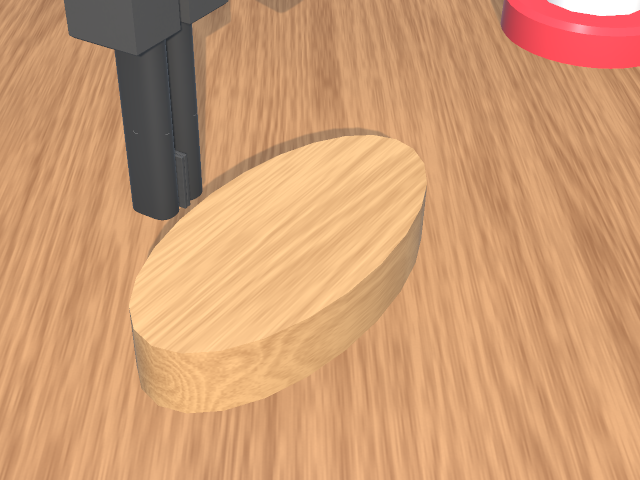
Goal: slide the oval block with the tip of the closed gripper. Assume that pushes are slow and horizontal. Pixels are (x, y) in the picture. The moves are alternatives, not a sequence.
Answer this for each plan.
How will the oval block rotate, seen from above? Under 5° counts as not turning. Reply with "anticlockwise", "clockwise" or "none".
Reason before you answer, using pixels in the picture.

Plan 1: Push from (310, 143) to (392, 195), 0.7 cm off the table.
Center of mass: (292, 255)
Looking along the push, its line passes 5.7 cm left of the center of mass.
Pushing on the left turns it clockwise.
Answer: clockwise

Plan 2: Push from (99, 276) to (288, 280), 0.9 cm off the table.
Center of mass: (292, 255)
Looking along the push, its line passes 1.0 cm right of the center of mass.
Pushing on the right turns it counterclockwise.
Answer: anticlockwise
